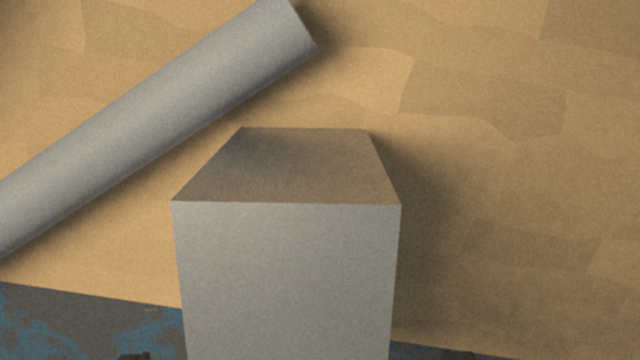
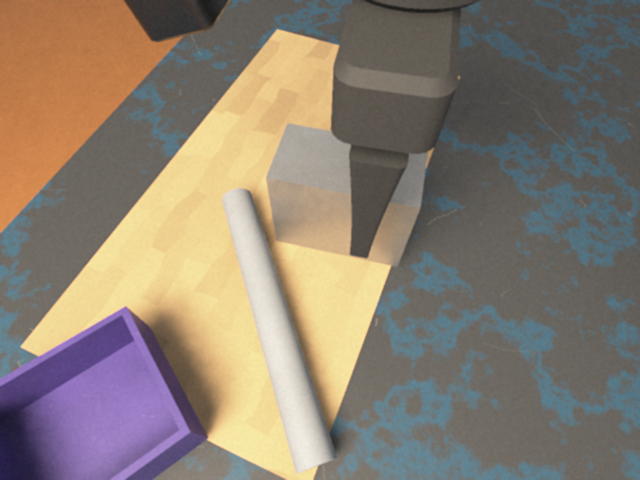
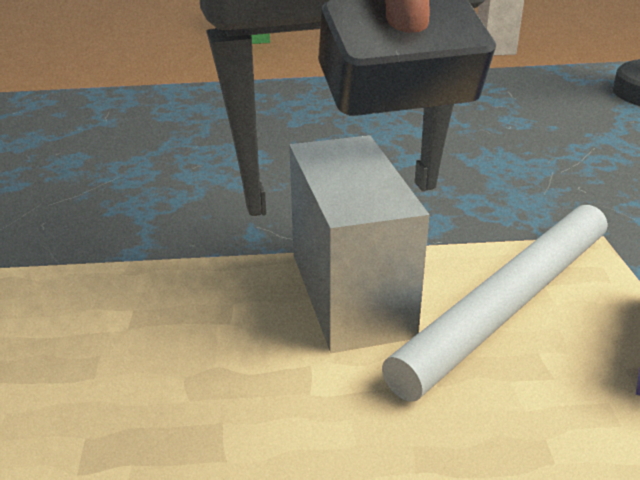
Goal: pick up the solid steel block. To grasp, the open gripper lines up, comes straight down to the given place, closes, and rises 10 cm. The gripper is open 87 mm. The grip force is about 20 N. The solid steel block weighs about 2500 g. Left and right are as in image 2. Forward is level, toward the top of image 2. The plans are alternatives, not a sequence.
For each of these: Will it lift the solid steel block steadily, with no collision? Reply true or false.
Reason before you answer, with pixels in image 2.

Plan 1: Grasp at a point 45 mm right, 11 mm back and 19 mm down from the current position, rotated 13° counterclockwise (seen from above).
Open fingertips: (423, 169) and (446, 277)
Their height above the table: 34 mm
Way in: clear.
Between the pads: nothing. They close 4 mm to the side of it.
Answer: false

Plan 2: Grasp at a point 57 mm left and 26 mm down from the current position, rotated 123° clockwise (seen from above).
Open fingertips: (244, 177) and (329, 248)
Their height above the table: 27 mm
Way in: clear.
The fingers overlap it by 47 mm from their tips.
They meet a corner or a slope.
That's too steep for friction to hold.
Answer: false
